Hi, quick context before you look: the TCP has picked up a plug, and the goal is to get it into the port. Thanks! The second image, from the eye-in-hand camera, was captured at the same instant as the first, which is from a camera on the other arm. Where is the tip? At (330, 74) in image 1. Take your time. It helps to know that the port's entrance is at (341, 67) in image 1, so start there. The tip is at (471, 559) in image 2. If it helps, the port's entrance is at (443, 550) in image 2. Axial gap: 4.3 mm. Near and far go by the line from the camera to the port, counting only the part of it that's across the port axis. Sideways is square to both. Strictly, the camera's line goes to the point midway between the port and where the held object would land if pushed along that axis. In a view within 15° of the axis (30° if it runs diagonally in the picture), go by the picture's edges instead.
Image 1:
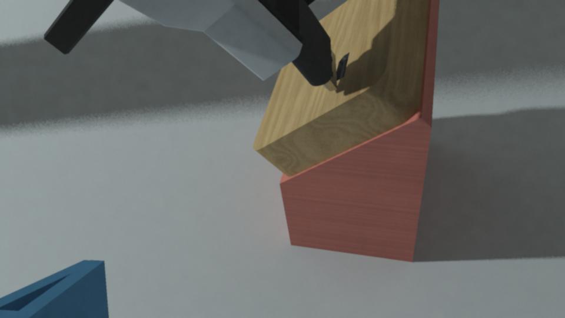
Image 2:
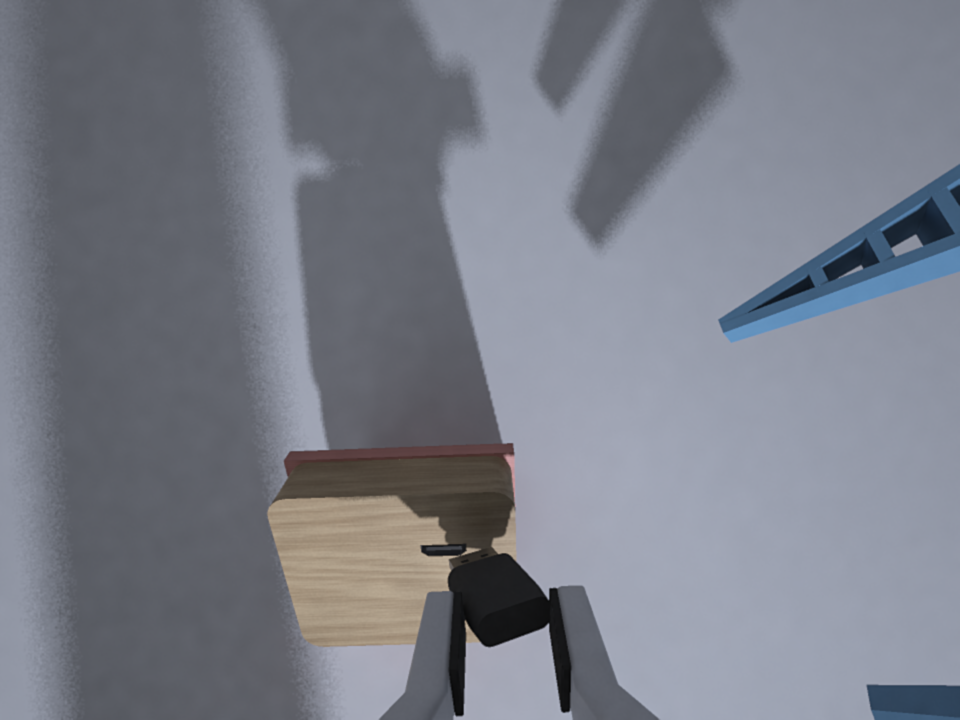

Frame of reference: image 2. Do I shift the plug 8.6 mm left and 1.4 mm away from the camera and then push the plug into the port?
Not yet. Swing the plug's tail end 17.9 degrees left and 23.5 degrees away from the camera, pivoting on its tip. Then make that move, and slide it straight in.
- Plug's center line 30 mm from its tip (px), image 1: (292, 24)
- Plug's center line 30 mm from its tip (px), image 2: (509, 612)
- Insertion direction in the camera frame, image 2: [0.00, -0.39, 0.92]
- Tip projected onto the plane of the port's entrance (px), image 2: (471, 548)
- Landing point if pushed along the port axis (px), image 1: (338, 82)
